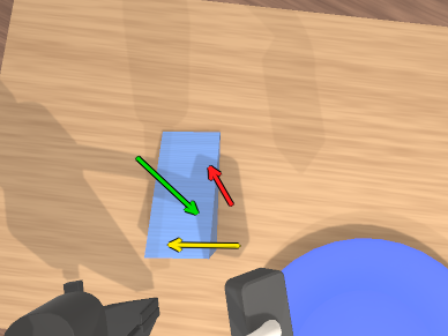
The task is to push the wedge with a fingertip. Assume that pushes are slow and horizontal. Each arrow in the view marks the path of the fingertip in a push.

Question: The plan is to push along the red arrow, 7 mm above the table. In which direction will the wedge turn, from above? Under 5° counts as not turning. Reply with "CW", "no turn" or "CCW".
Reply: CCW
